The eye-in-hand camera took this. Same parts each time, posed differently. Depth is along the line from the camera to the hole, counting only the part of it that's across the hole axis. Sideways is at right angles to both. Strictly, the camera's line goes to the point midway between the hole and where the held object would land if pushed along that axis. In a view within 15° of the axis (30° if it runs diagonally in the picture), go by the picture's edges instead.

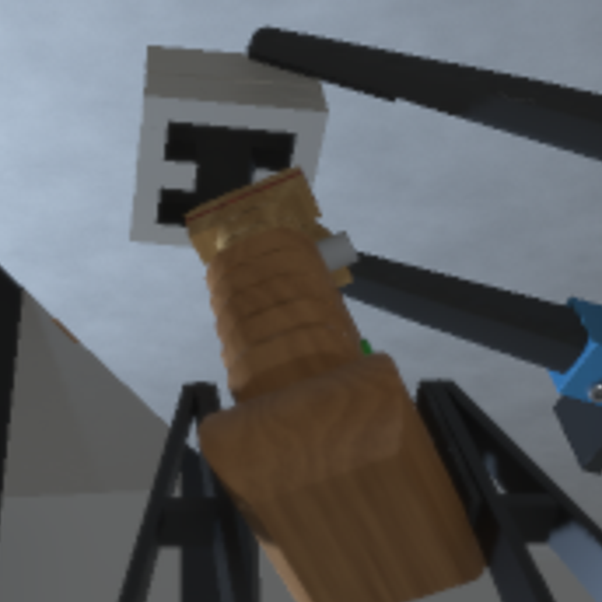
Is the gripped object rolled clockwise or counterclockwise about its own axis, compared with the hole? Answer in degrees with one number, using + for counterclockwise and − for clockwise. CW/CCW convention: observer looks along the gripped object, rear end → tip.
30

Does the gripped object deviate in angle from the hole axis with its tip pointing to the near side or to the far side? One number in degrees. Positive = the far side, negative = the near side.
1

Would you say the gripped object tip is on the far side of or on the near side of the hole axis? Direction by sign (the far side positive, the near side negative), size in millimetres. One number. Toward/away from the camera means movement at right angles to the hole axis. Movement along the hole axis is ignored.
1.3

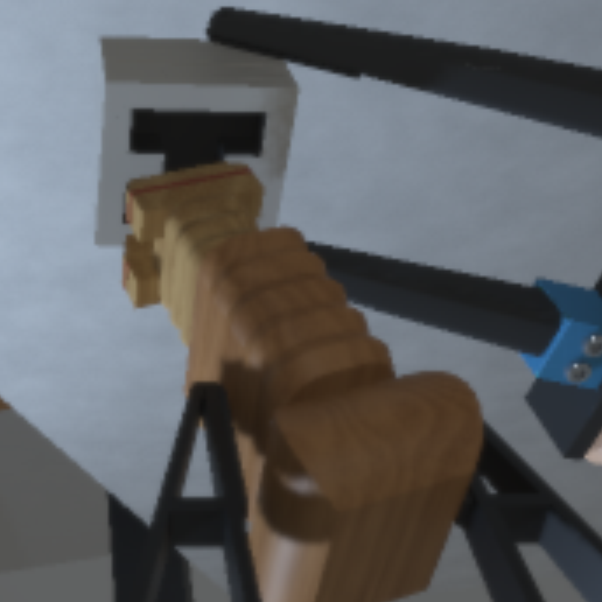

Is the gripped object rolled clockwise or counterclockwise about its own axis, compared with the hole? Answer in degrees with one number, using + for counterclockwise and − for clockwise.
3

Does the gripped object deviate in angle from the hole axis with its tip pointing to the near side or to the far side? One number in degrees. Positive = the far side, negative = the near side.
-12

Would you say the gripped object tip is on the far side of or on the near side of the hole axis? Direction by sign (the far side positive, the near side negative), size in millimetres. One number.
2.9

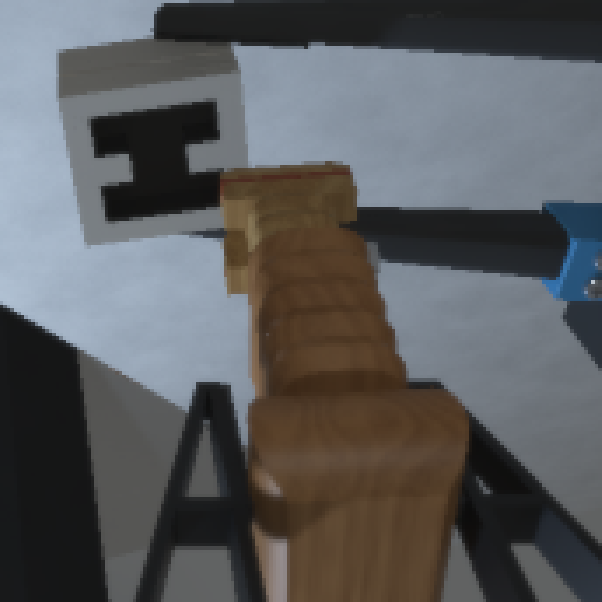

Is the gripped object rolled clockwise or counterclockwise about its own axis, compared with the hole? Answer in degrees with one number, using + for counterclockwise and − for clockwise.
-2

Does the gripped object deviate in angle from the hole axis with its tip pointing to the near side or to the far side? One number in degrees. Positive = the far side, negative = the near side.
-5

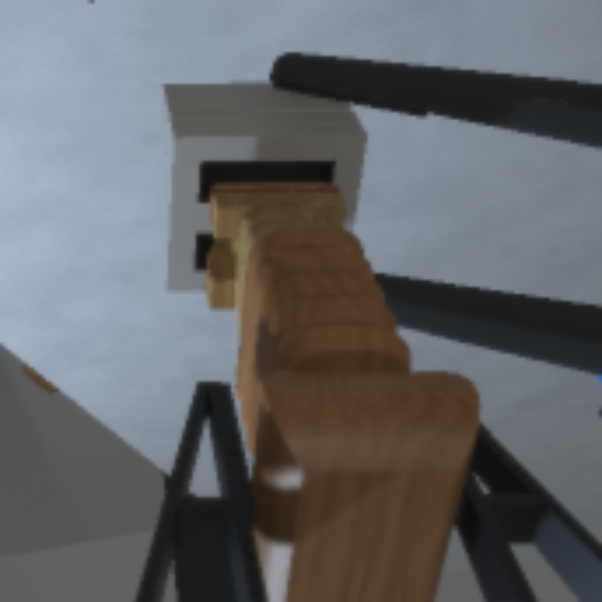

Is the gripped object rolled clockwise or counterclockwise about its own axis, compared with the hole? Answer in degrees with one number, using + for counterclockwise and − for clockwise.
0

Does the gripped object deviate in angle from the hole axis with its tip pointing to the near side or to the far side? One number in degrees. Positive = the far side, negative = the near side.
0

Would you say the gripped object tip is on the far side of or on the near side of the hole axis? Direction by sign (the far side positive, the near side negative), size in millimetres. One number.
0.0

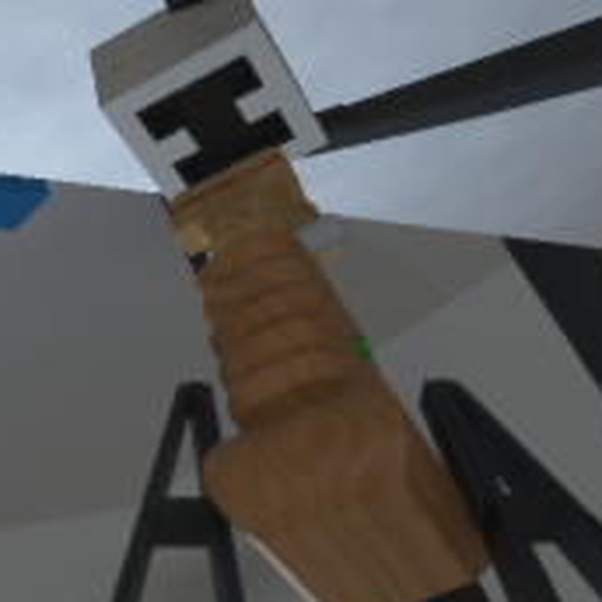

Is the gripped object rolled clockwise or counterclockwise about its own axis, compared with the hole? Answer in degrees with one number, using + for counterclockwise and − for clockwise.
0

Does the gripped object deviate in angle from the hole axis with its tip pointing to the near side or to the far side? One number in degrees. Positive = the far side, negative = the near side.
0

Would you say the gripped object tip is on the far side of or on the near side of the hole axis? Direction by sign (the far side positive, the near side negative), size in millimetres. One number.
0.7

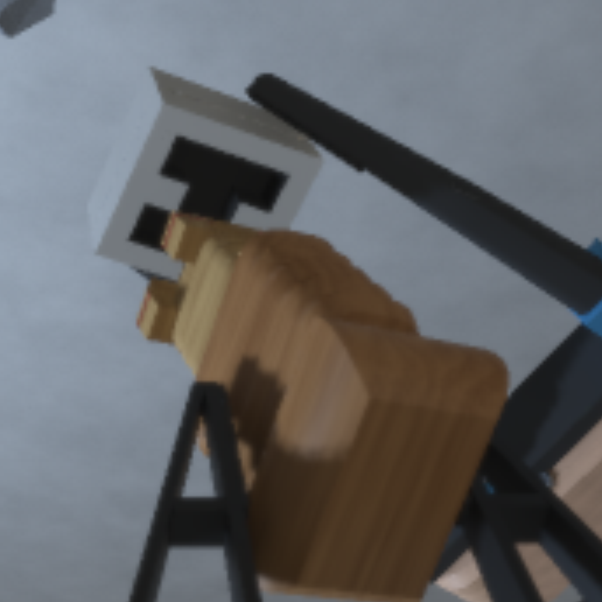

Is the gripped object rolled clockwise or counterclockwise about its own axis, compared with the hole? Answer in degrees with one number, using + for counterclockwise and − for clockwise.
4

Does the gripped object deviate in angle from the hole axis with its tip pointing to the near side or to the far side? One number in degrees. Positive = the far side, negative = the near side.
2

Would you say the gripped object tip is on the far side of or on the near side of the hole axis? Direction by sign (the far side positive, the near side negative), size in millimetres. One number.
4.3
